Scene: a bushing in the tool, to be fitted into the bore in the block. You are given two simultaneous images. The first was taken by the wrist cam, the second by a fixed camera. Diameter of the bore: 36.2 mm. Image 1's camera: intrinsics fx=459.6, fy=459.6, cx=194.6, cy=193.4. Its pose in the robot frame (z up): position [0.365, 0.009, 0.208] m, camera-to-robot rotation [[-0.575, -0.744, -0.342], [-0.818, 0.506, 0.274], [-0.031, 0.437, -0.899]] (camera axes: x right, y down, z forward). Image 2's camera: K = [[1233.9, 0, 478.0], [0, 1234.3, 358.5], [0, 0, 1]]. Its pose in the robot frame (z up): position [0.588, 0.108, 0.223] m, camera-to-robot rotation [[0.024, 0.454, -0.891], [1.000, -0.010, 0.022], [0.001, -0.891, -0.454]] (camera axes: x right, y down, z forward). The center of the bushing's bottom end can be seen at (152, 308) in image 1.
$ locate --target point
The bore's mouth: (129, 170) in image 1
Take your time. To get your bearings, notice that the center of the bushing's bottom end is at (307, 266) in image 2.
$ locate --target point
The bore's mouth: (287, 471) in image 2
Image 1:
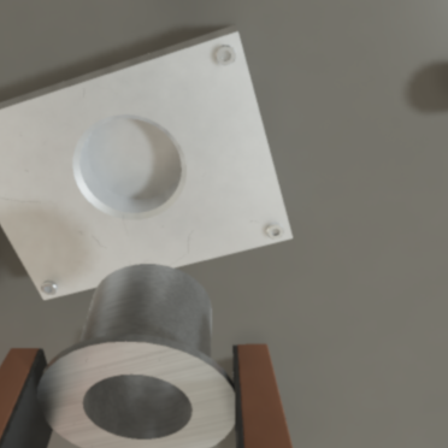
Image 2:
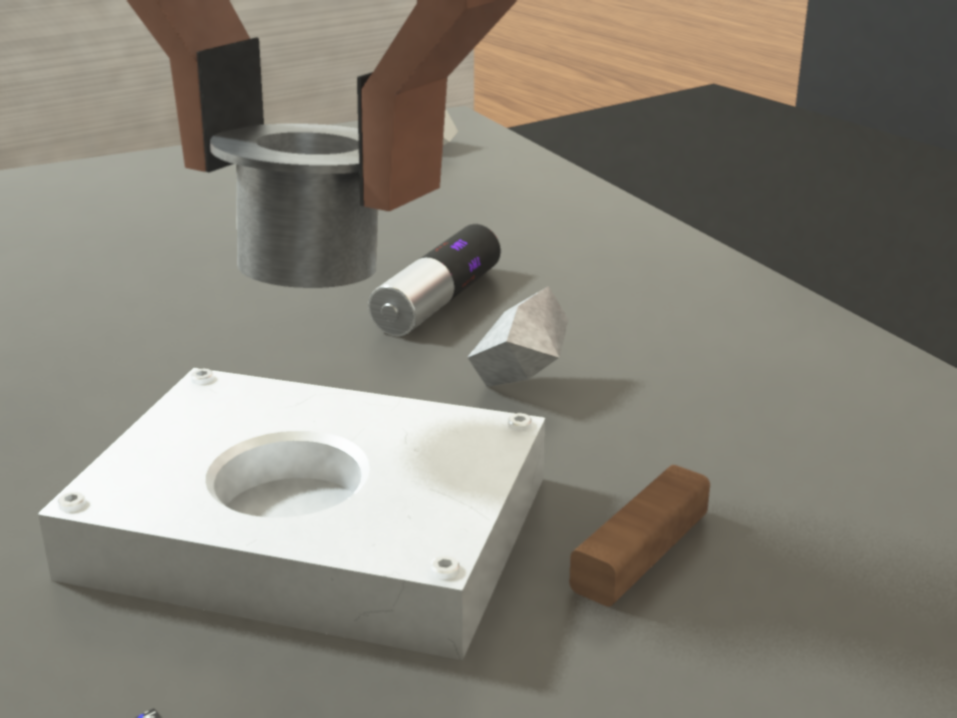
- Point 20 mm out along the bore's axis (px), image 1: (119, 195)
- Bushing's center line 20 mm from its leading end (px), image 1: (143, 368)
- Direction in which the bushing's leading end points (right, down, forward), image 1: [0.03, -0.54, 0.84]
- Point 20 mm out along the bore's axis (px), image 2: (282, 400)
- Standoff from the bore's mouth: 0.0431 m
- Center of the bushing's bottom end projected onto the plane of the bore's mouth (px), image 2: (317, 416)
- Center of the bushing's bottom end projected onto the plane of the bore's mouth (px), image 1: (165, 232)

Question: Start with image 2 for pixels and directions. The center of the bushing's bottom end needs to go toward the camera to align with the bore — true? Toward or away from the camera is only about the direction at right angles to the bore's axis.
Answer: Yes

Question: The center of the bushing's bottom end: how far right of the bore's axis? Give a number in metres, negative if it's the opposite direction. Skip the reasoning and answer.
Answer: +0.0085

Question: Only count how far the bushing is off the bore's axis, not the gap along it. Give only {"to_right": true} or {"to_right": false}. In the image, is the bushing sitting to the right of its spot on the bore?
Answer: {"to_right": true}

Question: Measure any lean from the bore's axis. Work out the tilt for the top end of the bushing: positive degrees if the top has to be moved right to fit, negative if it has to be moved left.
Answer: -4°

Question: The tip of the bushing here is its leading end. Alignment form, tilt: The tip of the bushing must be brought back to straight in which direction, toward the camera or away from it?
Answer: The tip must be brought back 5° away from the camera.
